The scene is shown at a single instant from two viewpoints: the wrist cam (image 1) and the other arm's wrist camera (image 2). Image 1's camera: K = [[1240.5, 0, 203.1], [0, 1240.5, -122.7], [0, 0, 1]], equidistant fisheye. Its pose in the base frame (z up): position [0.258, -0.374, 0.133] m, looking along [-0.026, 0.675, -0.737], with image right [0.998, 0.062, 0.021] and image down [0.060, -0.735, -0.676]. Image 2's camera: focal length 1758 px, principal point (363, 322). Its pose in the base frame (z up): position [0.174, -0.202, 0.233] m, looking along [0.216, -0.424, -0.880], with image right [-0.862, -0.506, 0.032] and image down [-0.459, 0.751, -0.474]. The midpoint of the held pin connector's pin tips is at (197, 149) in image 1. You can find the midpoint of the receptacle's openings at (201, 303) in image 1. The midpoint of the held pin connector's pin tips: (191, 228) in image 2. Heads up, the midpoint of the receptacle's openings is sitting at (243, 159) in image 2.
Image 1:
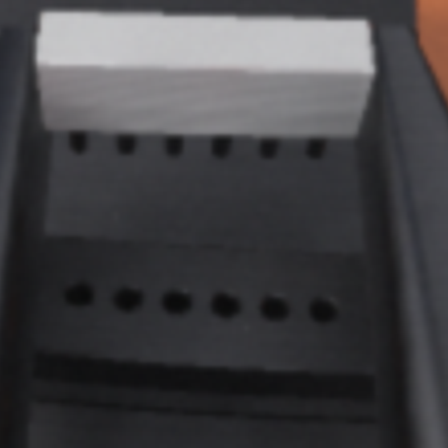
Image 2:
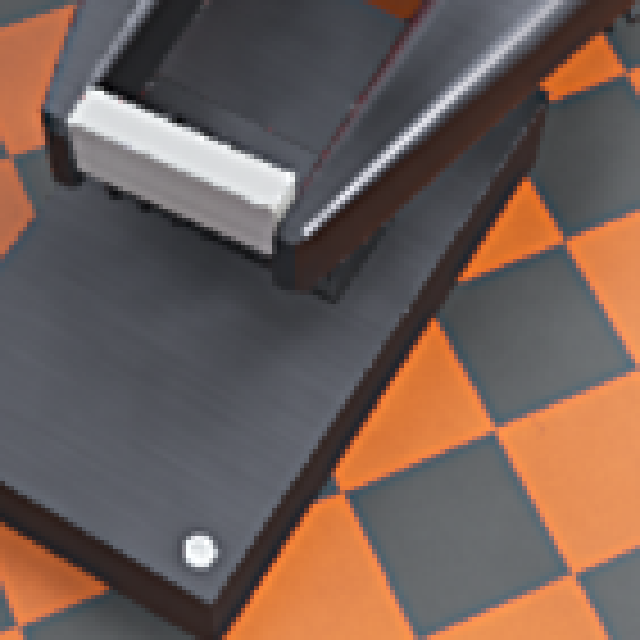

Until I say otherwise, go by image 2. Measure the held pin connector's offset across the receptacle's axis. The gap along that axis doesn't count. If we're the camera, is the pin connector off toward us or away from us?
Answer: toward us
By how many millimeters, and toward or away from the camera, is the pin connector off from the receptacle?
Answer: 13.9 mm toward the camera.
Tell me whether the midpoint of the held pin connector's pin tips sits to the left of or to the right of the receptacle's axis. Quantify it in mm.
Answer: left, 8.3 mm
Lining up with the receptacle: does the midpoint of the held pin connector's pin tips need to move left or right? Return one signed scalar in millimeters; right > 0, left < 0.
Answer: 8.3
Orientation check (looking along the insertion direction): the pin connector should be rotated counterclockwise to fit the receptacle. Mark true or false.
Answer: False
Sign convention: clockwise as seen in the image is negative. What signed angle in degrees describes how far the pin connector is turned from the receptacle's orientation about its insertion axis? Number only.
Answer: 3.6
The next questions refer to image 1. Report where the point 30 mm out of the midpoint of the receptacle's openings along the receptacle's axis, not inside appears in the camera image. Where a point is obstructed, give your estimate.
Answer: (209, 163)
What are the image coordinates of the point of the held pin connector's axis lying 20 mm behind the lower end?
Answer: (206, 43)
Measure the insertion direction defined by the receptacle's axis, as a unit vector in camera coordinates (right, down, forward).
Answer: [-0.02, 0.68, 0.74]
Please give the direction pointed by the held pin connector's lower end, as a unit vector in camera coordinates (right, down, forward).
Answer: [-0.05, 0.68, 0.73]
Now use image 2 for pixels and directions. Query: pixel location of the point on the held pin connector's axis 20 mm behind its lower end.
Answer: (180, 149)
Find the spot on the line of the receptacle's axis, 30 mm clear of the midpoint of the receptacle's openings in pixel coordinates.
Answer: (237, 35)
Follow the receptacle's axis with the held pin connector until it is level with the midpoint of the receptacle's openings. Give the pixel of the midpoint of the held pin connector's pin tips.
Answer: (193, 243)
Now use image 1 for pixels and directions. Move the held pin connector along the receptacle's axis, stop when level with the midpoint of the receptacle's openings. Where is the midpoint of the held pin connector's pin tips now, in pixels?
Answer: (196, 168)
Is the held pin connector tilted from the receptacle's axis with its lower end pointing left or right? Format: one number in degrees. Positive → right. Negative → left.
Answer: -1.5
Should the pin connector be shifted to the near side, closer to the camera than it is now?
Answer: Yes
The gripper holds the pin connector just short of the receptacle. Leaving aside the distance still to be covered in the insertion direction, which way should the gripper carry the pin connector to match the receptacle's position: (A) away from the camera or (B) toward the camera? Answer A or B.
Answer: B
